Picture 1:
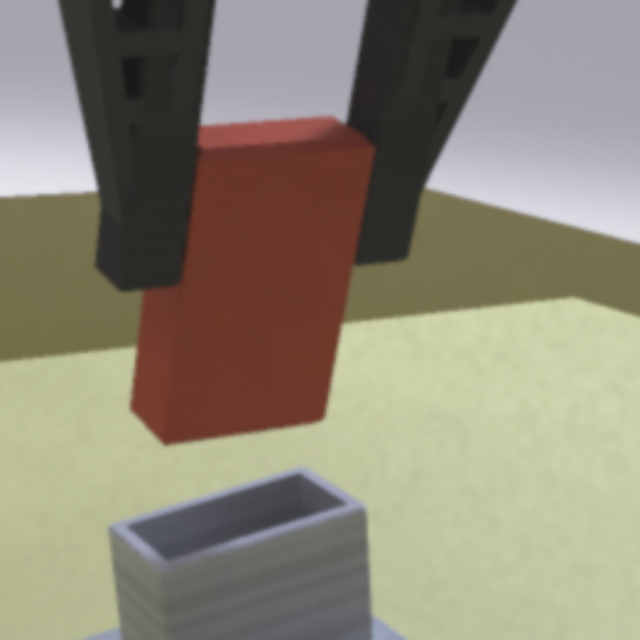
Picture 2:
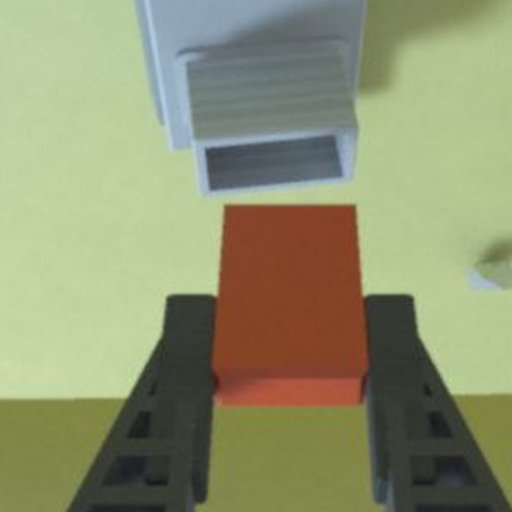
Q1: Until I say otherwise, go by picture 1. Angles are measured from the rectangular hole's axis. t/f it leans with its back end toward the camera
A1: true
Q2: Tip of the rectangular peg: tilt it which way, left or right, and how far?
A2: 12° to the right
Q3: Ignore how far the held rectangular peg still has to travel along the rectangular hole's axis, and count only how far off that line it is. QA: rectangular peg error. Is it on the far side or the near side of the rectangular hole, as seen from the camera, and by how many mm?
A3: Near side, 0.9 mm
